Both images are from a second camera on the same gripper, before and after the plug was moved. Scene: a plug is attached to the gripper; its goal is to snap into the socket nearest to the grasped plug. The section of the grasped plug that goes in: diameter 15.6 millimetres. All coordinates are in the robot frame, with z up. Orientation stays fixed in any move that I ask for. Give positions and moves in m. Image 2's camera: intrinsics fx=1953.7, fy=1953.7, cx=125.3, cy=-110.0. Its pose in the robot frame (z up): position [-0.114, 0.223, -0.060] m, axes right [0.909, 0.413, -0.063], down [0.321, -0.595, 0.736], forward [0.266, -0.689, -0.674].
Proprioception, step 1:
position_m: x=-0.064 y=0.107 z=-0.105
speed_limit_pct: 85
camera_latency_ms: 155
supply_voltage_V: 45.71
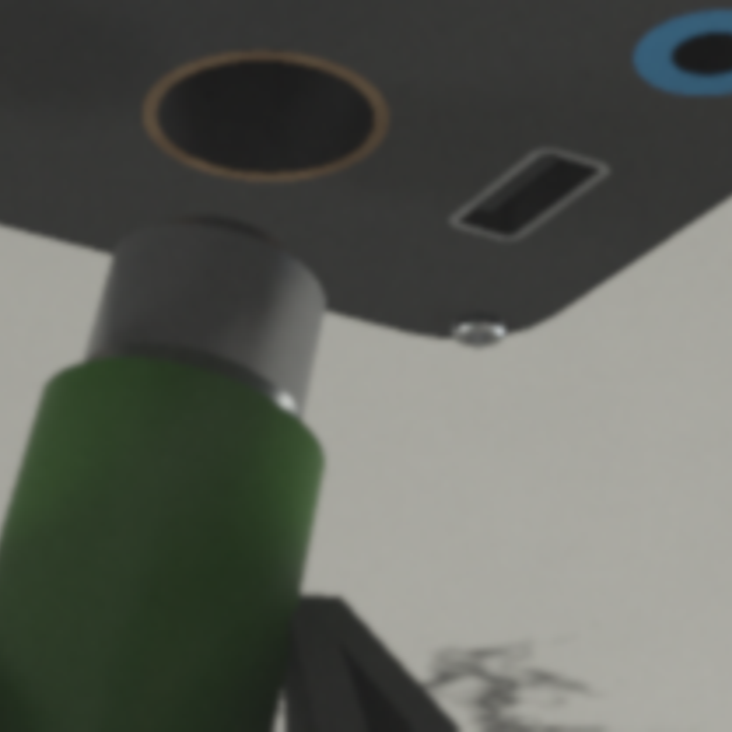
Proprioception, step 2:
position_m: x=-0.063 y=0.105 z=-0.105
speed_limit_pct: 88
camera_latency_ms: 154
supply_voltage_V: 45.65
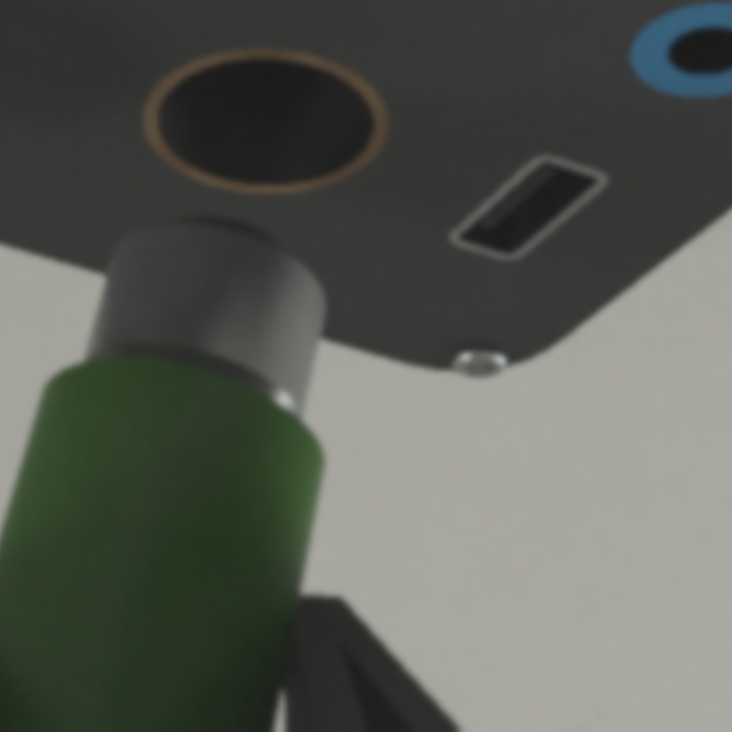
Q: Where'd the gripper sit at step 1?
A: x=-0.064 y=0.107 z=-0.105
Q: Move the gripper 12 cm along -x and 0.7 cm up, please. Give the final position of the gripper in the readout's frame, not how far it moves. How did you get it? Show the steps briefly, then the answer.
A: Now at x=-0.063 y=0.105 z=-0.105
Move by x=-0.120 y=0.000 z=0.007
x: -0.063 - 0.120 = -0.183
y: 0.105 + 0.000 = 0.105
z: -0.105 + 0.007 = -0.098
Answer: x=-0.183 y=0.105 z=-0.098
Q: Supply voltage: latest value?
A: 45.65 V
